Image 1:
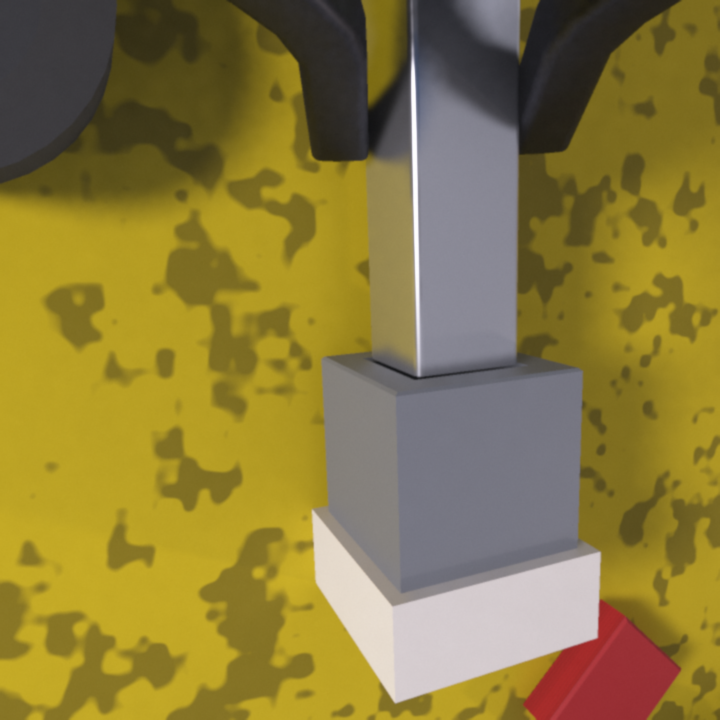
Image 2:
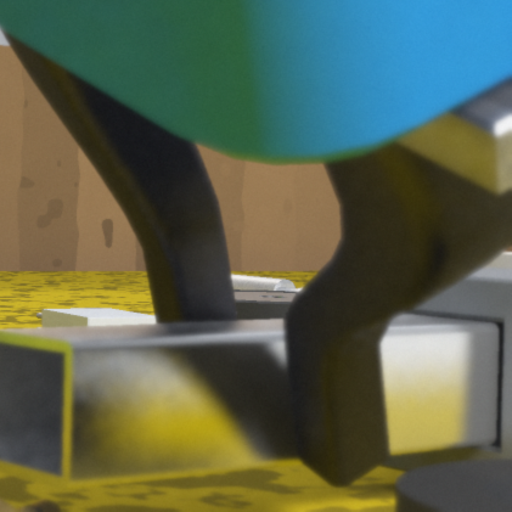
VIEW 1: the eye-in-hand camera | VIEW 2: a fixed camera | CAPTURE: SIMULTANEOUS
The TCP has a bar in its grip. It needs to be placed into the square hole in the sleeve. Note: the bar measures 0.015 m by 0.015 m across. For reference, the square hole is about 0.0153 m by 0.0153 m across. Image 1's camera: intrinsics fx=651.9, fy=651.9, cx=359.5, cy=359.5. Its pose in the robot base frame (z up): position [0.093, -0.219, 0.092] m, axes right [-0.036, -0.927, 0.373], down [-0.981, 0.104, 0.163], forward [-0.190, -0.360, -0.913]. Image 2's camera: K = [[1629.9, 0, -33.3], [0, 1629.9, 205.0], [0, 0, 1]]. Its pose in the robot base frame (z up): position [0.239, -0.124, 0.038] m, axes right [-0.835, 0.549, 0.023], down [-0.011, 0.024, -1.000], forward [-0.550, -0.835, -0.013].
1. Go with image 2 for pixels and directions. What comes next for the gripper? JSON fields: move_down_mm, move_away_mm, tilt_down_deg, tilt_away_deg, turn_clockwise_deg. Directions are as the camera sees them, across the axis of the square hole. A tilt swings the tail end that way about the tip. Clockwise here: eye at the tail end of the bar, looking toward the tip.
{"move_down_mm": 0.1, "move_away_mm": 0.0, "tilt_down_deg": 0, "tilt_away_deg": 0, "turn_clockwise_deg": 0}
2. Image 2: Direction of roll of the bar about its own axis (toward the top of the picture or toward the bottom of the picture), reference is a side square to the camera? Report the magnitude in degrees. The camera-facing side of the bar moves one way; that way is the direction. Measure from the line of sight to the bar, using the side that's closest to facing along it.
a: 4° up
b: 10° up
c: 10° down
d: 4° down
c
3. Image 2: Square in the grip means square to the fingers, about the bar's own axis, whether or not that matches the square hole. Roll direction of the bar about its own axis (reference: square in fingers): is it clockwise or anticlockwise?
anticlockwise
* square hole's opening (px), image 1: (441, 361)
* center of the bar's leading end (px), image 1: (441, 360)
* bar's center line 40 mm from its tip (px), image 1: (437, 46)
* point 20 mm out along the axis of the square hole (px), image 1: (439, 211)
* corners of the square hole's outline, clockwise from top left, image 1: (368, 358), (461, 348), (522, 365), (416, 378)
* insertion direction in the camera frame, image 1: [0.04, 0.98, 0.19]
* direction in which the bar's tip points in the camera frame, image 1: [0.04, 0.98, 0.19]
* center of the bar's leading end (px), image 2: (448, 377)
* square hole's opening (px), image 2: (449, 378)
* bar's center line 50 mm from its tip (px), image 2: (140, 399)
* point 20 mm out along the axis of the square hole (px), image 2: (336, 386)
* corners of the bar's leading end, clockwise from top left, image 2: (404, 313), (499, 323), (495, 445), (400, 428)
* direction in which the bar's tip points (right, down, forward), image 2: [0.83, 0.01, 0.55]
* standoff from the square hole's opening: 0 mm
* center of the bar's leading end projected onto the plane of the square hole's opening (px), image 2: (449, 377)
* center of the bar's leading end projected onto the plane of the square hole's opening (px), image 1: (441, 361)
